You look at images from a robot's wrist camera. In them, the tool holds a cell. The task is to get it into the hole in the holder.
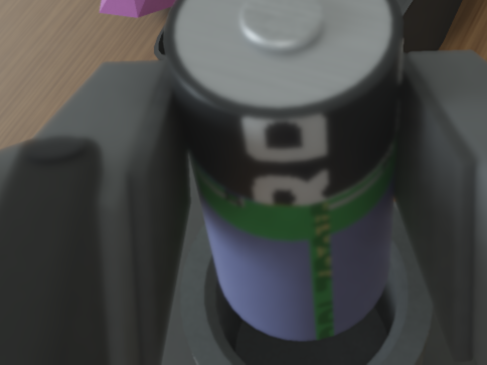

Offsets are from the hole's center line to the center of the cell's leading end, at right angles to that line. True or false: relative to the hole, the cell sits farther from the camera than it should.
True

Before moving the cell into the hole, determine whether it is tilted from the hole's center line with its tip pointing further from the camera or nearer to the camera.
Nearer

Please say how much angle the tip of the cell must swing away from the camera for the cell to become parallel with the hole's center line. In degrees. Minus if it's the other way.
+5
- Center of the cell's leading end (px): [302, 254]
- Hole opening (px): [305, 285]
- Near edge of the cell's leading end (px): [311, 341]
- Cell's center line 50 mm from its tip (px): [282, 21]
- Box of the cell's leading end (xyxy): [217, 180, 389, 341]
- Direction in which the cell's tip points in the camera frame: [0.06, 0.74, 0.67]
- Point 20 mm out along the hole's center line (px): [299, 229]
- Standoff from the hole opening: 8 mm
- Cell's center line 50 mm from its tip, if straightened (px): [282, 54]
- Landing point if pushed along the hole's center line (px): [305, 276]
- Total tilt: 5 degrees
